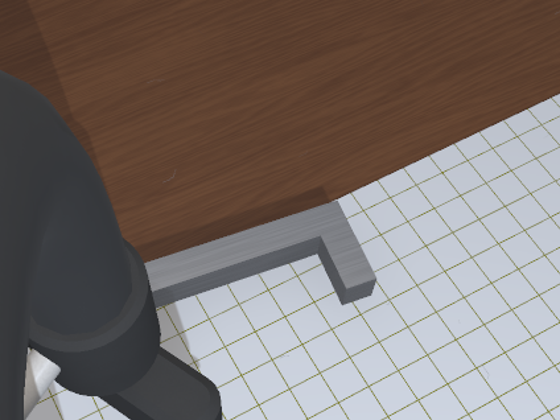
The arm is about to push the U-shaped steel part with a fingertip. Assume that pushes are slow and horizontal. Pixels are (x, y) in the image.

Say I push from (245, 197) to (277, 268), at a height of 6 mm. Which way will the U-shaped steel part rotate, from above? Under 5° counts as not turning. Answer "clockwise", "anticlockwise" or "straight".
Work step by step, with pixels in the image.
In the image, it goes mostly down.
The center of mass is at (233, 273).
The push's line passes right of the center of mass.
Pushing down, right of the center of mass, turns it clockwise.
Answer: clockwise
